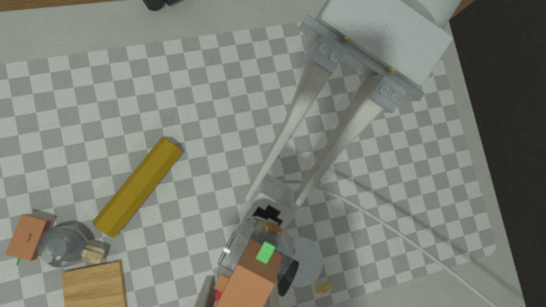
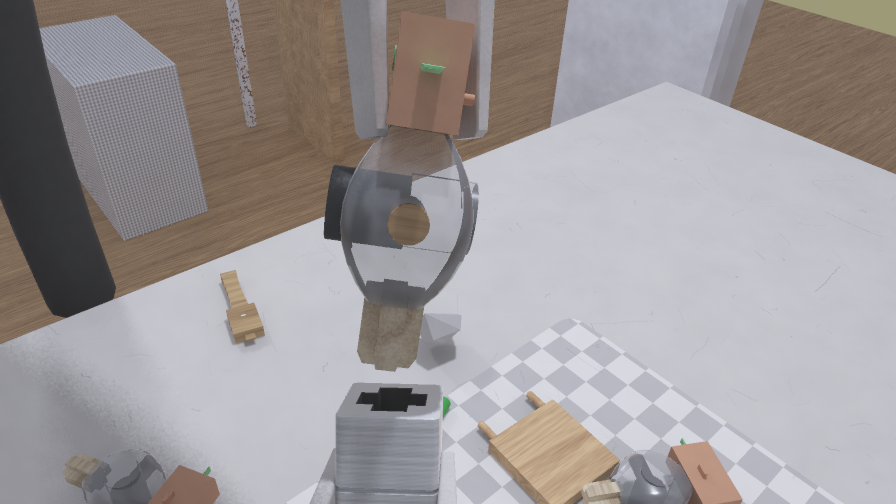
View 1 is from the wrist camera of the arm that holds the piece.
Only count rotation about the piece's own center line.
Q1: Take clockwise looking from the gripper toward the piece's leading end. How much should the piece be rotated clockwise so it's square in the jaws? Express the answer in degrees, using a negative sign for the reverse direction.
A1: -26

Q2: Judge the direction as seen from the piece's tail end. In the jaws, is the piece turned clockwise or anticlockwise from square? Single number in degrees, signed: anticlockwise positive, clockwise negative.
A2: -26

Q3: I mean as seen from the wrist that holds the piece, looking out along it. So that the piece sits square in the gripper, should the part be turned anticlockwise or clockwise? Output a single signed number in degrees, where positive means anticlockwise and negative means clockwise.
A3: 26

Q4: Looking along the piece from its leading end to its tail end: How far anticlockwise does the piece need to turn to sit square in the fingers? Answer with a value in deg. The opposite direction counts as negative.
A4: -26
